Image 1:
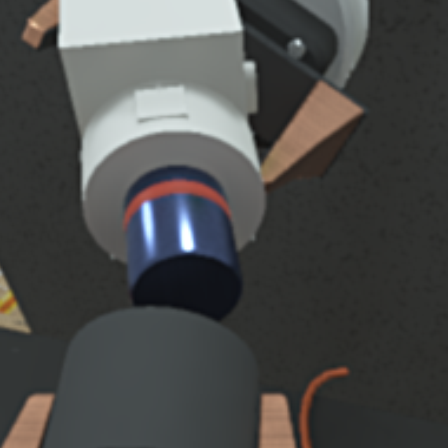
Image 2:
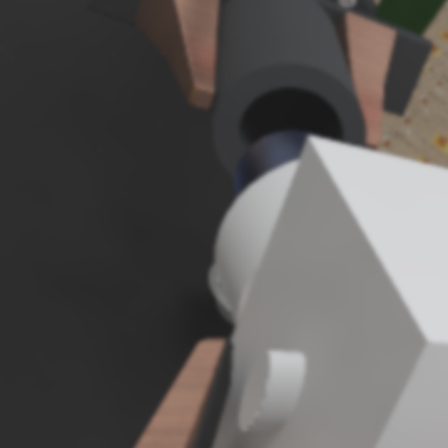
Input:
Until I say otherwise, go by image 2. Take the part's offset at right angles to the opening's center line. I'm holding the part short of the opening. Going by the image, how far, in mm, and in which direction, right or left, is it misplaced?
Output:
2 mm, left

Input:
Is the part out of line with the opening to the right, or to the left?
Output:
left

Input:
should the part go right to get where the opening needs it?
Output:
yes

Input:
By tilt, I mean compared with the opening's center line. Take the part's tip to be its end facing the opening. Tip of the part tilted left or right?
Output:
Left

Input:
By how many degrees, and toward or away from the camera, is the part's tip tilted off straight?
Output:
4.1 degrees, toward the camera.

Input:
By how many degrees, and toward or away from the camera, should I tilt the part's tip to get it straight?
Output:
4.1 degrees, away from the camera.
